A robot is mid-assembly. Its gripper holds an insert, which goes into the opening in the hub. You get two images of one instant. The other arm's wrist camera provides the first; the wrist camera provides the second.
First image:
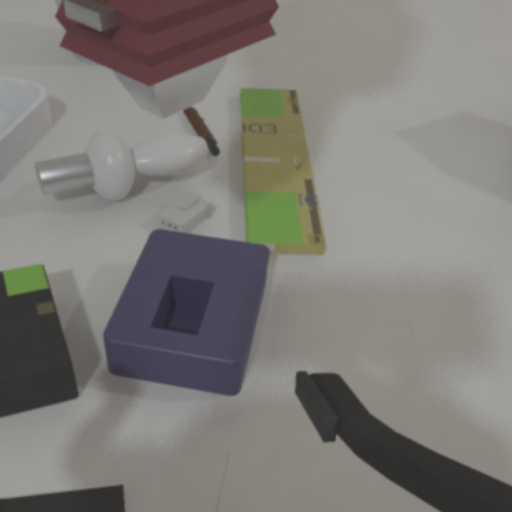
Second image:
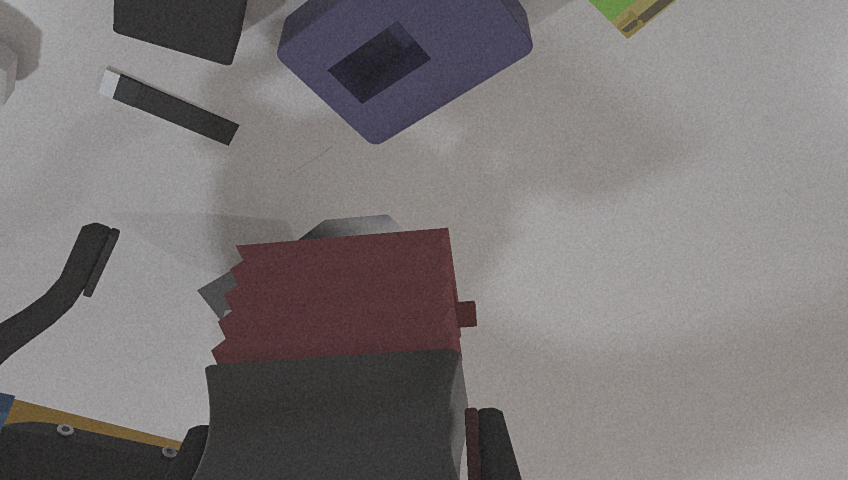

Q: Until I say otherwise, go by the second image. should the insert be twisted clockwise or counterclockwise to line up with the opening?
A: counterclockwise

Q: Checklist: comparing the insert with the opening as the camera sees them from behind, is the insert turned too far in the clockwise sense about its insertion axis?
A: Yes

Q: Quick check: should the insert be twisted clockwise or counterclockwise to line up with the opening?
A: counterclockwise

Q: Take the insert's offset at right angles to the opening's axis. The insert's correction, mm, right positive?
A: 1.7 mm

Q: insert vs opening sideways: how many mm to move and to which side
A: 1.7 mm, right

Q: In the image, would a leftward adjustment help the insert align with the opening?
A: No

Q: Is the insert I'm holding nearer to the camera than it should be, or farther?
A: It's nearer than it should be.

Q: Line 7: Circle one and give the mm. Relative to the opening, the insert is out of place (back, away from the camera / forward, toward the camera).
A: Forward, toward the camera, 1.6 mm

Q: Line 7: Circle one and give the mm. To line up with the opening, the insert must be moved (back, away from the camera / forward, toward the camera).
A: Back, away from the camera, 1.6 mm
